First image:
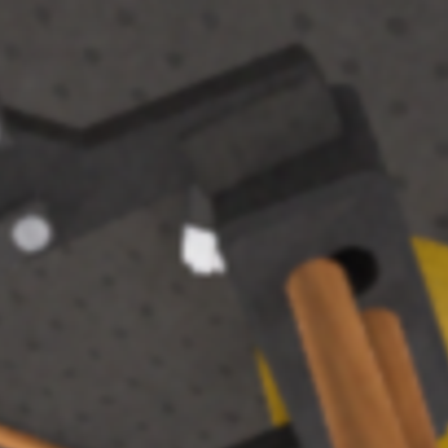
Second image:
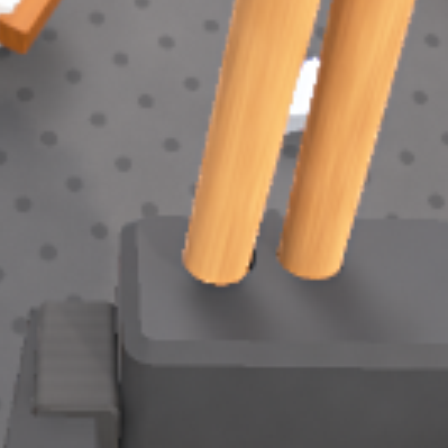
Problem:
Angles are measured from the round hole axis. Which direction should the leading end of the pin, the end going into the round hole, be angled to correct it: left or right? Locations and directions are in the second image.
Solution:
right
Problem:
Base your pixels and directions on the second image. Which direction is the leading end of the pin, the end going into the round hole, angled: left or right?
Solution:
left
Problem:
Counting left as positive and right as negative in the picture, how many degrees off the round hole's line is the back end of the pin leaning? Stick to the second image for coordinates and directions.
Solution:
-4°
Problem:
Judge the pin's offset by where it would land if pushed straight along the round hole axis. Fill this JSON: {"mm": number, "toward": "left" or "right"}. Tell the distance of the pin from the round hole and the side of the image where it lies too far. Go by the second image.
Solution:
{"mm": 1, "toward": "left"}
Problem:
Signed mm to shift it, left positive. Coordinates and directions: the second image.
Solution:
-1 mm
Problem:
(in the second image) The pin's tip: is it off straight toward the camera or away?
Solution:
Toward, by 3°.
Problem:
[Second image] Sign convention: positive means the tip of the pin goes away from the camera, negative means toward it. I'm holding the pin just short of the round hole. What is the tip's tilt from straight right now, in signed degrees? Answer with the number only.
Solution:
-3
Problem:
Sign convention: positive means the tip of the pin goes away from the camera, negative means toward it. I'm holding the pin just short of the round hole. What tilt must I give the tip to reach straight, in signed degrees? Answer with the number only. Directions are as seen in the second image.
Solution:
3
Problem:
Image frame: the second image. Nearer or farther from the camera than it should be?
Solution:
nearer
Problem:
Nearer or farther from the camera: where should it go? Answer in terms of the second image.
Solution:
farther
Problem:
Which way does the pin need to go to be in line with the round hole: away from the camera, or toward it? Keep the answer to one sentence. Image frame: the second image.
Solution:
It needs to go away from the camera.
